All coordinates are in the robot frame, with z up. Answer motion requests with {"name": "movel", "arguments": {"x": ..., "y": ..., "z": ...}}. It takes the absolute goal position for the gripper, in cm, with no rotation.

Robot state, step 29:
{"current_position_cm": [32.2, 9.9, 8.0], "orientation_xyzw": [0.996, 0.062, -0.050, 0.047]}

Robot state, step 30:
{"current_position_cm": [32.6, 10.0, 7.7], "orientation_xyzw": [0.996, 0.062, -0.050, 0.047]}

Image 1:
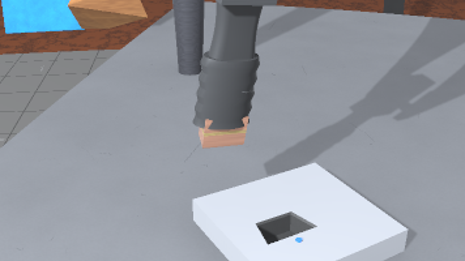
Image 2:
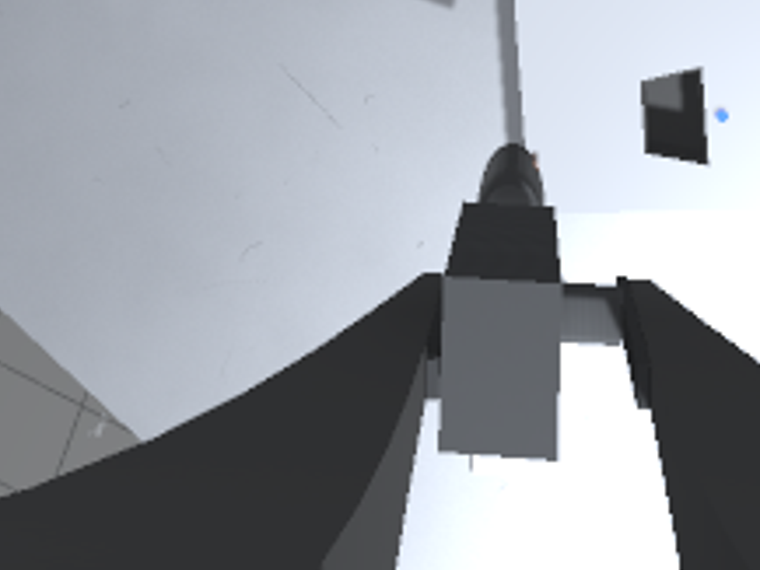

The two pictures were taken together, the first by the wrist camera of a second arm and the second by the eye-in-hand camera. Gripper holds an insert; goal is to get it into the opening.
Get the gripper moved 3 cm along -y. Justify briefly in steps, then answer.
Now at [32.6, 10.0, 7.7]
Move by [0.0, -3.0, 0.0]
x: 32.6 + 0.0 = 32.6
y: 10.0 - 3.0 = 7.0
z: 7.7 + 0.0 = 7.7
Answer: {"name": "movel", "arguments": {"x": 32.6, "y": 7.0, "z": 7.7}}
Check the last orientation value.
[0.996, 0.062, -0.050, 0.047]
